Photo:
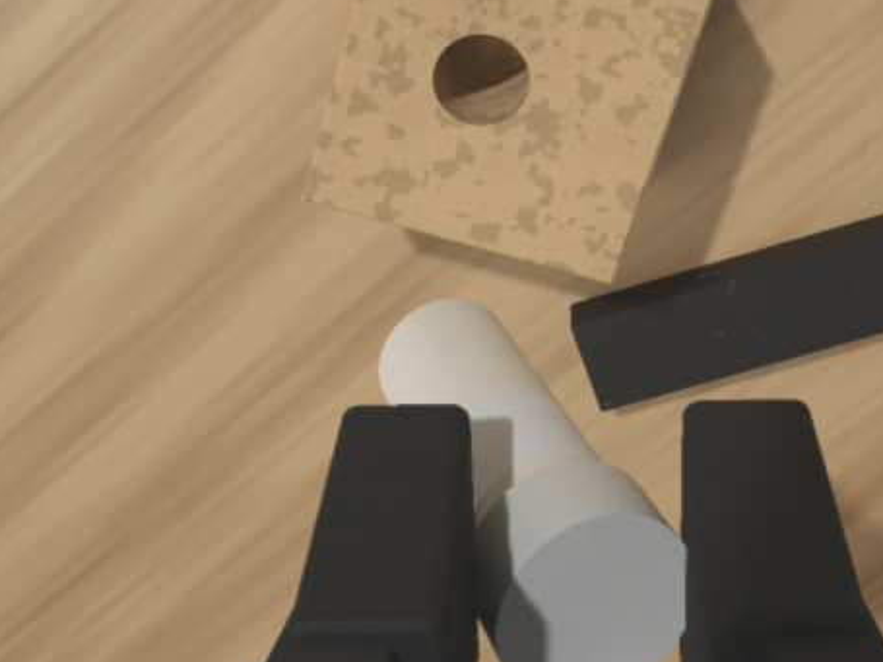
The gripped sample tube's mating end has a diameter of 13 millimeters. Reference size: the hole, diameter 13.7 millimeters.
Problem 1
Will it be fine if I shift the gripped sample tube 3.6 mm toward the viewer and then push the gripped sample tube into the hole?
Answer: Not yet. Tilt the gripped sample tube's tail end 20 degrees to the left and 6 degrees away from the viewer, pivoting on its tip. Then make that move, and push it straight in.
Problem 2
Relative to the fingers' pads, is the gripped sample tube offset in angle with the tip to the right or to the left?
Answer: left
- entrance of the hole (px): [481, 80]
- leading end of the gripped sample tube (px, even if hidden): [441, 355]
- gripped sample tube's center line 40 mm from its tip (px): [595, 606]
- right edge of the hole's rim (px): [529, 87]
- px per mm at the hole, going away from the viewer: 6.7
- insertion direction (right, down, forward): [-0.01, -0.29, 0.96]
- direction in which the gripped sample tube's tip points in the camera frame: [-0.36, -0.23, 0.90]
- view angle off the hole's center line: 21 degrees
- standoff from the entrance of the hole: 66.3 mm
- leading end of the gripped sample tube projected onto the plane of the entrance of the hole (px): [479, 104]
